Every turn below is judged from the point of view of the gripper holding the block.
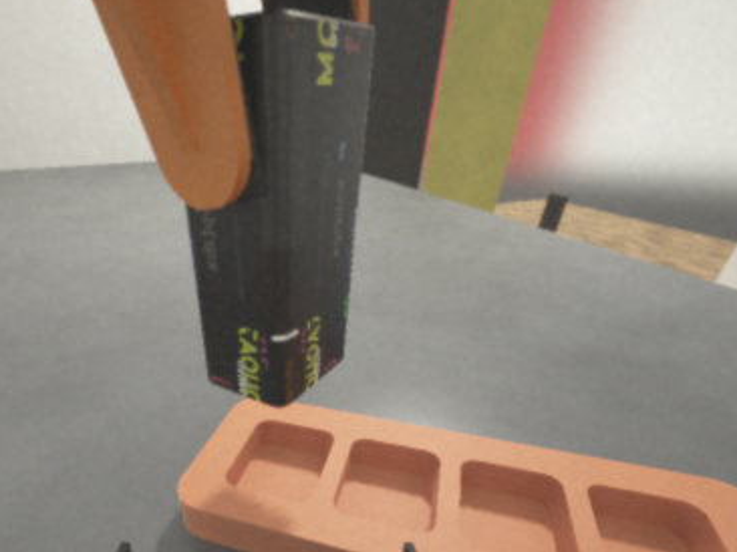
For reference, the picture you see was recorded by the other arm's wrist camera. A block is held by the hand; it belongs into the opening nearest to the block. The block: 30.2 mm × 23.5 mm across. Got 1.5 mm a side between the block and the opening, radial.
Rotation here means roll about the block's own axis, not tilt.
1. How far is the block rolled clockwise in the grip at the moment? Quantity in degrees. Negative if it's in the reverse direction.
1
